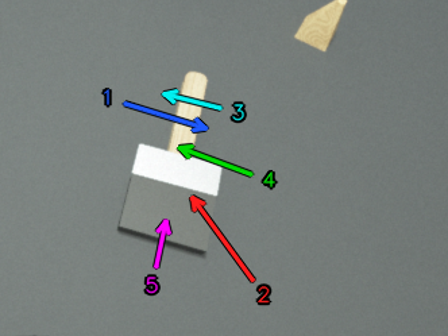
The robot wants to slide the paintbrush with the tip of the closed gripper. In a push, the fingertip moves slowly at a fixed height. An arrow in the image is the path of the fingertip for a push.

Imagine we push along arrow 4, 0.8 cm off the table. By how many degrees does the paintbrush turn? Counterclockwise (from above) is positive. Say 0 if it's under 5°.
26
